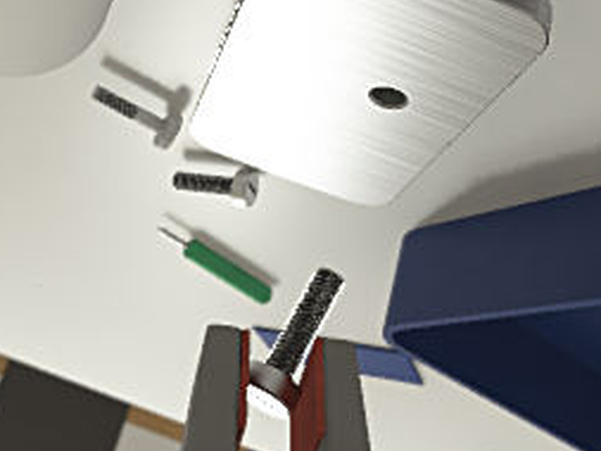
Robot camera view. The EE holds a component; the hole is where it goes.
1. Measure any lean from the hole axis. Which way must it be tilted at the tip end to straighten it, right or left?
left
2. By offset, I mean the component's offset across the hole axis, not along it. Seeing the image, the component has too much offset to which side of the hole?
The left
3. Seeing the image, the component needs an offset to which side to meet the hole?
The right
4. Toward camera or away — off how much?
2 mm away from the camera.
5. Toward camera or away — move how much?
2 mm toward the camera.
